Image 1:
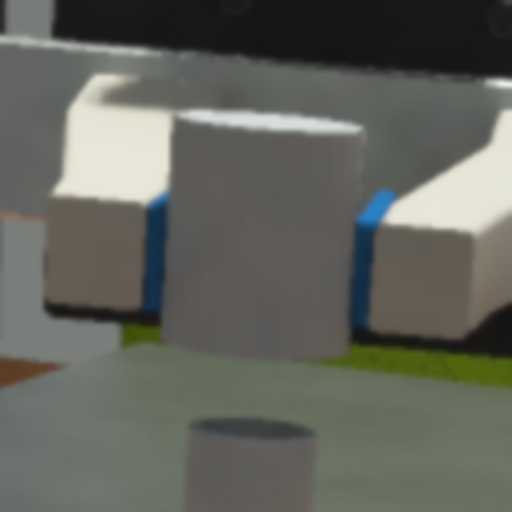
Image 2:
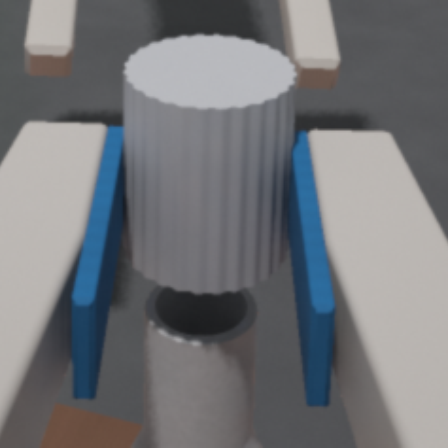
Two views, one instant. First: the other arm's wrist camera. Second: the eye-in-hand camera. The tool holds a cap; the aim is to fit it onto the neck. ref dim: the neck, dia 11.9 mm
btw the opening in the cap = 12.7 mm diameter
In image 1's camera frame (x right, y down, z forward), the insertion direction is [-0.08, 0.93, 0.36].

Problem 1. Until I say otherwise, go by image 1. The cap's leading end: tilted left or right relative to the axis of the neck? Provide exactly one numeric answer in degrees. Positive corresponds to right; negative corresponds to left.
0.0
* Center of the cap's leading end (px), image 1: (254, 344)
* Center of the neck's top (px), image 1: (252, 428)
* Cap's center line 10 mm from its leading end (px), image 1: (261, 231)
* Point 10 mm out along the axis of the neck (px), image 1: (259, 317)
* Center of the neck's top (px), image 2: (201, 305)
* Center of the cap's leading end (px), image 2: (205, 242)
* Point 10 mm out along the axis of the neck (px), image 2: (203, 221)
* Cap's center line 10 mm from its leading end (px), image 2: (207, 155)
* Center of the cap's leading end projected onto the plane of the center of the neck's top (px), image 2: (204, 305)
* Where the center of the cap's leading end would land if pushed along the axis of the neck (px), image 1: (249, 428)

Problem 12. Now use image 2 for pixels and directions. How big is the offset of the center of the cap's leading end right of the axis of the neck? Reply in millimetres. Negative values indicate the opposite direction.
0

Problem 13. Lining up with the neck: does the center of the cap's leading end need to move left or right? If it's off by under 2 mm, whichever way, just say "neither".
neither
